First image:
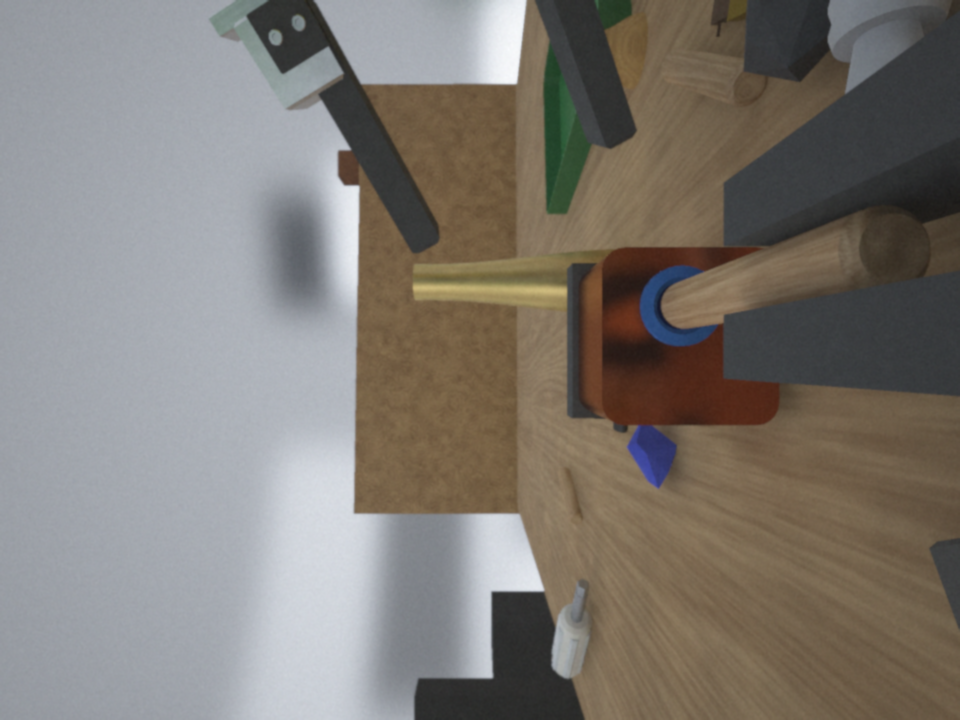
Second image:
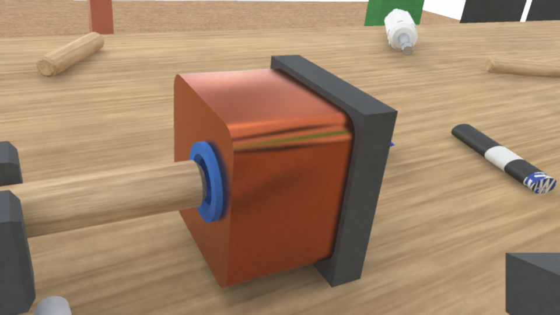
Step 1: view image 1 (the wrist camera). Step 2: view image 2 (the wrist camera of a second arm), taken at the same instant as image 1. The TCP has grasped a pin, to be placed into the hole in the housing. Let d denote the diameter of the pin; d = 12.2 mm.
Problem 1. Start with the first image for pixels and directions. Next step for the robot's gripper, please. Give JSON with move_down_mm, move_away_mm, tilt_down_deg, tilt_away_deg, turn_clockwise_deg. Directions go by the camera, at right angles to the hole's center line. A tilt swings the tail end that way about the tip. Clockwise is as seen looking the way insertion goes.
{"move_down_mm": 0.0, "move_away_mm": 0.1, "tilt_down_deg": 0, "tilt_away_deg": 0, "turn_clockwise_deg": 0}
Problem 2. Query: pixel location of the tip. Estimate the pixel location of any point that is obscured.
x=682, y=305
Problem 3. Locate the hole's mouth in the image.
x=682, y=305
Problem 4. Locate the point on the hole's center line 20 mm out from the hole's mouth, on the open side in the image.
x=717, y=296
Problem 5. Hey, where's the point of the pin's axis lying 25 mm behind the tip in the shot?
x=728, y=293
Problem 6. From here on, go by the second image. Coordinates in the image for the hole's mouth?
x=201, y=182
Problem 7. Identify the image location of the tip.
x=200, y=182
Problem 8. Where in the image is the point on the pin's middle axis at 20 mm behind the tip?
x=121, y=195
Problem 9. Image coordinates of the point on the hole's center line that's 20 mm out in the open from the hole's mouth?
x=122, y=195
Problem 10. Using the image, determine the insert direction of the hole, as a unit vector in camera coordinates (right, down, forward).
[0.89, -0.13, 0.45]
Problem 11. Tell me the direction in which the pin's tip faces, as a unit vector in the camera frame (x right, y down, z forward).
[0.89, -0.13, 0.45]
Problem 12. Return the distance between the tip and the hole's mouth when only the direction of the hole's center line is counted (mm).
0.2
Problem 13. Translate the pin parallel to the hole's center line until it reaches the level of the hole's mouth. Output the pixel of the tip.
x=201, y=182
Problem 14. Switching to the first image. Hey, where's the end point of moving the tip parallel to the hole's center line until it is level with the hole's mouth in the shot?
x=682, y=305
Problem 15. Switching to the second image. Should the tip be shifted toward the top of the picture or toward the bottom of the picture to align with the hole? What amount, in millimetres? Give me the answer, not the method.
0.1 mm down
